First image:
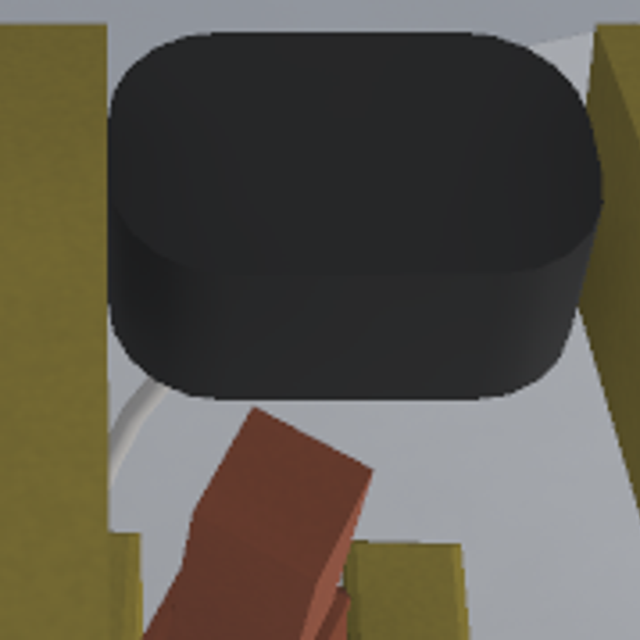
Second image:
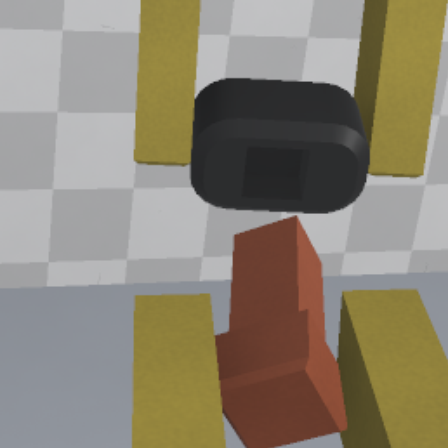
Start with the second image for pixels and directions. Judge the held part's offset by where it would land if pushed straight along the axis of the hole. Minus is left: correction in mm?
1 mm
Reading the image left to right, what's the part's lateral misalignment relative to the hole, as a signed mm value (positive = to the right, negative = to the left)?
-1 mm
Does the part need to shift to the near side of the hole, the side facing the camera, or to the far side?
far
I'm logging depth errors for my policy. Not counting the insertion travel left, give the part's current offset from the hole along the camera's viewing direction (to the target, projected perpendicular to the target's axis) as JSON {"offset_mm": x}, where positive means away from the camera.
{"offset_mm": -2}
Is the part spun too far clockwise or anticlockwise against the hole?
anticlockwise
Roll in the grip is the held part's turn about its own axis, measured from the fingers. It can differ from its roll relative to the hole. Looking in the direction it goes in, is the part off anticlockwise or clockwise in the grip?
anticlockwise
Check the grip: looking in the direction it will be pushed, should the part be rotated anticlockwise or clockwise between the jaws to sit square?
It should be rotated clockwise between the jaws.
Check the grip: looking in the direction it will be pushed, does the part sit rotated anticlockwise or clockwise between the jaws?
It sits rotated anticlockwise between the jaws.
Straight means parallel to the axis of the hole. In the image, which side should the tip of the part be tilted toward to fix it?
Left
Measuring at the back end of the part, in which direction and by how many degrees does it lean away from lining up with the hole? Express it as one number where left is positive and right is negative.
+4°
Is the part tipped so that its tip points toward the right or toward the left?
Its tip points toward the right.
